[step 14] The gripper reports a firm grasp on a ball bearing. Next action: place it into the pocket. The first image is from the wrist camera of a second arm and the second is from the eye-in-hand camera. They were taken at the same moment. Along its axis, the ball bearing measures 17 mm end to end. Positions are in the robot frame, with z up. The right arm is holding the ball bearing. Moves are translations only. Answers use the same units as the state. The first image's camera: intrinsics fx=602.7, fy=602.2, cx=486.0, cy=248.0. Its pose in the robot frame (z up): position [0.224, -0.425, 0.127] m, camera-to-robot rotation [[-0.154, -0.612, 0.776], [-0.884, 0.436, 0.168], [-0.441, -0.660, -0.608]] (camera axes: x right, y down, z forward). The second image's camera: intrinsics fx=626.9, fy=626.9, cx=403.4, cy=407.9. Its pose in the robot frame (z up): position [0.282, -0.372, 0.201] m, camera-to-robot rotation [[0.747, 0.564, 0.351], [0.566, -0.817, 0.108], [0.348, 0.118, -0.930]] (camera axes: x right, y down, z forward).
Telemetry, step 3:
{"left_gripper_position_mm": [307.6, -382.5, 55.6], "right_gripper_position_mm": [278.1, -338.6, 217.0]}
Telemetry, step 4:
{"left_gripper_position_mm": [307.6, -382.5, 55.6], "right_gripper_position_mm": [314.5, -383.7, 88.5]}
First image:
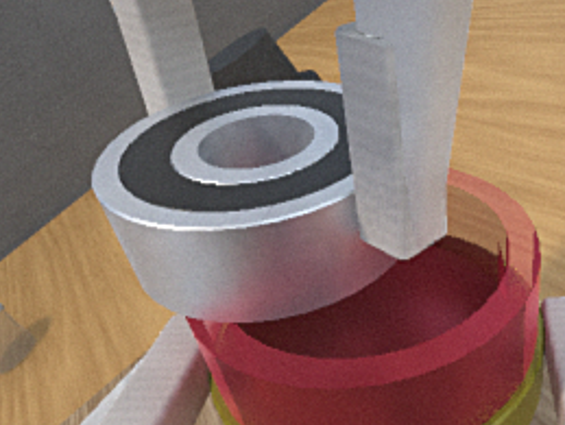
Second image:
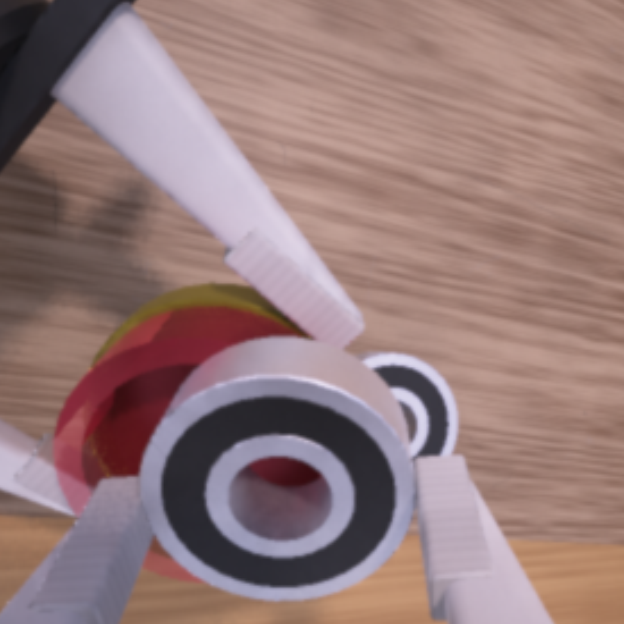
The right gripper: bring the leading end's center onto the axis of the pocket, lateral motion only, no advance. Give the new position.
[305.5, -396.9, 82.2]
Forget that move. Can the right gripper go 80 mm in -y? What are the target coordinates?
[314.5, -463.7, 88.5]
